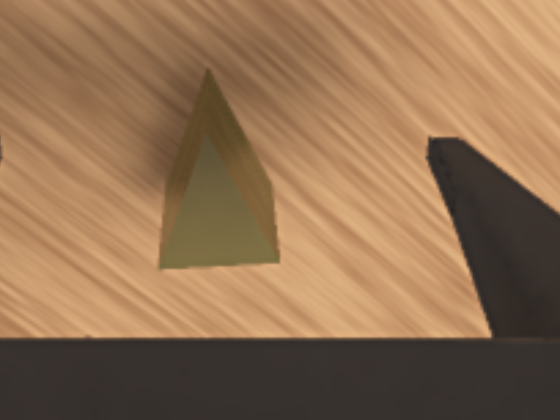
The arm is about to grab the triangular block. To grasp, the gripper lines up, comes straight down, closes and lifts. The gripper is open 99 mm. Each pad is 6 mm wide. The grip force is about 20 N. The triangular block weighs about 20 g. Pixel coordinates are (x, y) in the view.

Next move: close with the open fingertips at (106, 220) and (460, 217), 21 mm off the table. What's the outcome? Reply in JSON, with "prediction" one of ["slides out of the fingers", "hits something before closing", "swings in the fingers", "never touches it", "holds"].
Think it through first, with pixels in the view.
Way in: clear.
The fingers overlap it by 10 mm from their tips.
Width at the pads: 30 mm
Once gripped, the pads press on it about 15° from head-on.
Weight: about 20 g
Center of mass: (214, 183), 8 mm horizontally from the middle of where it's gripped
The pads can hold that.
Answer: {"prediction": "holds"}
